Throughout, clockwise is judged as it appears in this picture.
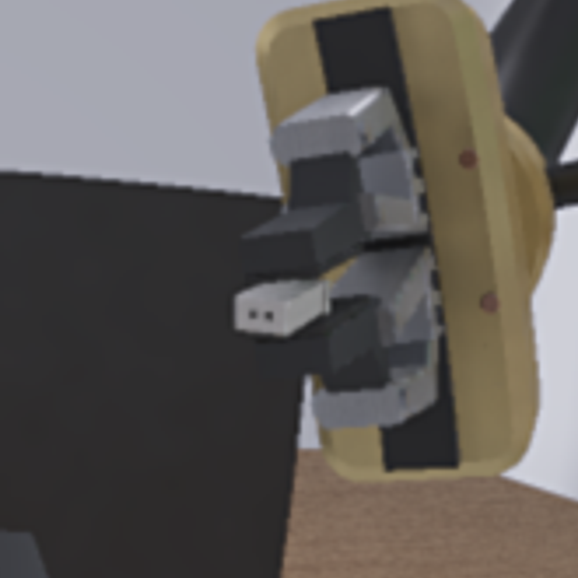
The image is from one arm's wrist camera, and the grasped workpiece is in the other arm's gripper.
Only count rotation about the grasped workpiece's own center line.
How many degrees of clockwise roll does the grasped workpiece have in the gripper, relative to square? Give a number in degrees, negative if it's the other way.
13
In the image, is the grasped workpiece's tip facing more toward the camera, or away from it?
Toward
